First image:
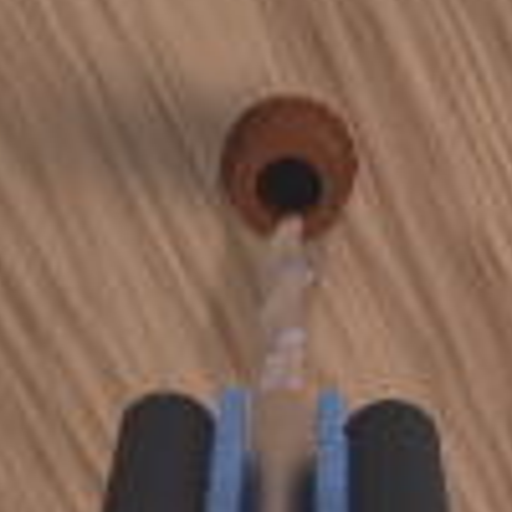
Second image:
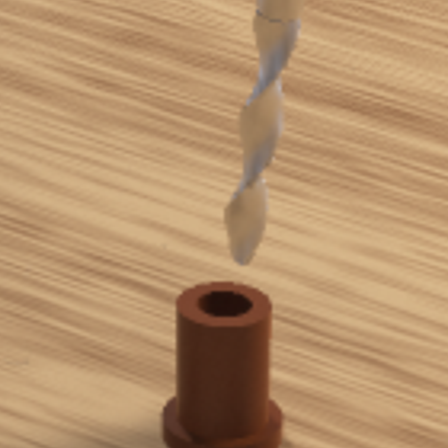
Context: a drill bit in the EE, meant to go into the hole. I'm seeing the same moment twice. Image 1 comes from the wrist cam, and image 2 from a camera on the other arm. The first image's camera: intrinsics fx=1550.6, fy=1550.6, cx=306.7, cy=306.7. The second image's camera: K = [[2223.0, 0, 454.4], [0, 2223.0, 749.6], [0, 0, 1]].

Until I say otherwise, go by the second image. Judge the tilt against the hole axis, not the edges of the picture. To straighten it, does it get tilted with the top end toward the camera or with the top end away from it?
Top away
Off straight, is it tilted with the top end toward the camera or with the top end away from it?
Top toward
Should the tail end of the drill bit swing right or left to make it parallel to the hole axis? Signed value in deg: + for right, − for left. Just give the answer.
-7
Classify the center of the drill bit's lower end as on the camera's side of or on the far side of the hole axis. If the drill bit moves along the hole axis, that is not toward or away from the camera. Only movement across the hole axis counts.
camera's side
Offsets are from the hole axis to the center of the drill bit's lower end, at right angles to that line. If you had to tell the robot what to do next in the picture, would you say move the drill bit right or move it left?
I'd say move it left.
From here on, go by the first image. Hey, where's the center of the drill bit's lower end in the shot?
(286, 238)
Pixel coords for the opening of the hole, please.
(288, 189)
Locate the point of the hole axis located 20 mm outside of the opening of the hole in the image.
(287, 223)
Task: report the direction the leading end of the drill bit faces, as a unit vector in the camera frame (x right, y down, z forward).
[0.00, -0.46, 0.89]
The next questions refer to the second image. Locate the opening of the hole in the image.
(224, 304)
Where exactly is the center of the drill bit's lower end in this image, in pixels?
(239, 252)
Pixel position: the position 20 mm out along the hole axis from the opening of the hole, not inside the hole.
(226, 163)
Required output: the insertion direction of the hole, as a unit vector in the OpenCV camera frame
[-0.08, 0.78, 0.63]
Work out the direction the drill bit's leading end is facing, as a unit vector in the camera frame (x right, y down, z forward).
[-0.20, 0.63, 0.75]
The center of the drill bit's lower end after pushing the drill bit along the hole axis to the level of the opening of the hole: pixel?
(238, 316)
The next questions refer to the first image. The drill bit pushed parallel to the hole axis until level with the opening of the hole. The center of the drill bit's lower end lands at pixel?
(287, 222)
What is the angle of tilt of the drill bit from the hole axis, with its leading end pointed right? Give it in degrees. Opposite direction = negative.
1
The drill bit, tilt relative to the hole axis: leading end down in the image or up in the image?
up
